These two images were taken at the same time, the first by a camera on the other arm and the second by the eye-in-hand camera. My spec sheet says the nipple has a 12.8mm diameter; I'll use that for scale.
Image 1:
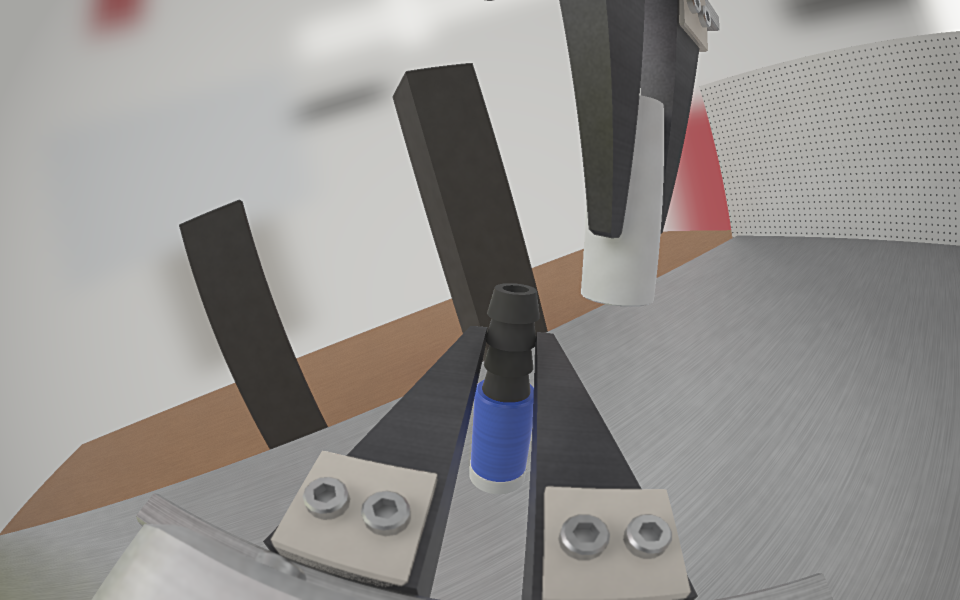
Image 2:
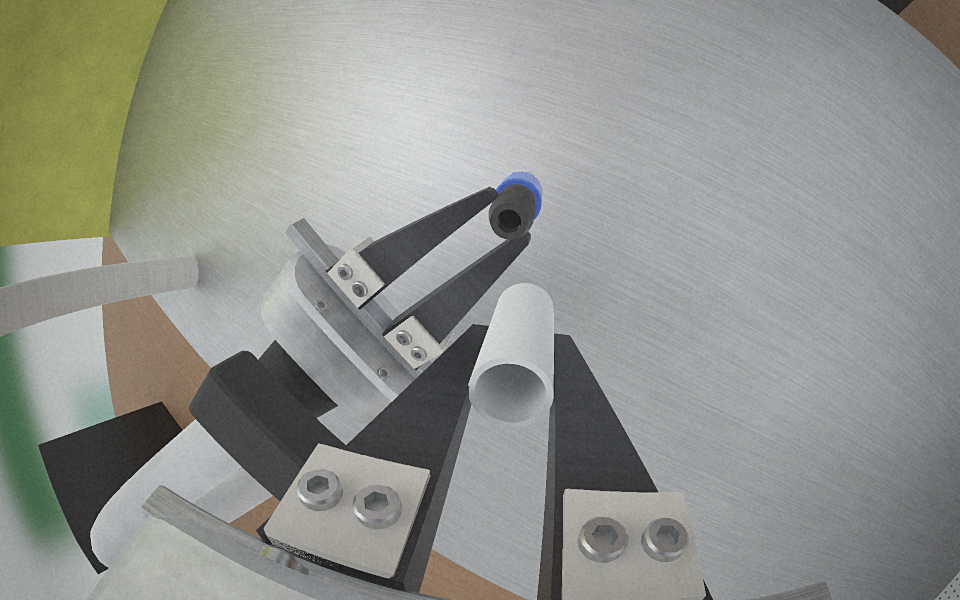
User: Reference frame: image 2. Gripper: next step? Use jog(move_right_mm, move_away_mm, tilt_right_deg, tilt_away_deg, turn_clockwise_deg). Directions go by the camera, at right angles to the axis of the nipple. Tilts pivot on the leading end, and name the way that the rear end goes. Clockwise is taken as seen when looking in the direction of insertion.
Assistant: jog(-9.4, -22.4, 1, 3, 0)
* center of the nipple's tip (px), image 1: (515, 288)
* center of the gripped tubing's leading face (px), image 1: (617, 296)
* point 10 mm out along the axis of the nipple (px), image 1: (519, 247)
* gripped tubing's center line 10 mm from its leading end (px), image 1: (621, 249)
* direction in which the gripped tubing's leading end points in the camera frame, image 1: [-0.01, 0.97, 0.26]
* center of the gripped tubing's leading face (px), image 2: (525, 309)
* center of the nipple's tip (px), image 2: (508, 221)
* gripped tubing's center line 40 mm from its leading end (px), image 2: (510, 394)
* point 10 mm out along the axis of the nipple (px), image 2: (504, 230)
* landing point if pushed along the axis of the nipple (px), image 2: (525, 304)
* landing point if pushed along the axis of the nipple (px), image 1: (614, 311)
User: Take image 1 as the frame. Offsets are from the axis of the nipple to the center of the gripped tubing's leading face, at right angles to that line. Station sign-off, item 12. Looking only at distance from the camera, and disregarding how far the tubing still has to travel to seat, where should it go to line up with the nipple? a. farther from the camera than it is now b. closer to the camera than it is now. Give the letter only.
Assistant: a
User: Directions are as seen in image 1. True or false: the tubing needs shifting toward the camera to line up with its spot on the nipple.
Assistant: False
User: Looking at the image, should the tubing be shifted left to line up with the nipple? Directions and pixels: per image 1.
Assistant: Yes
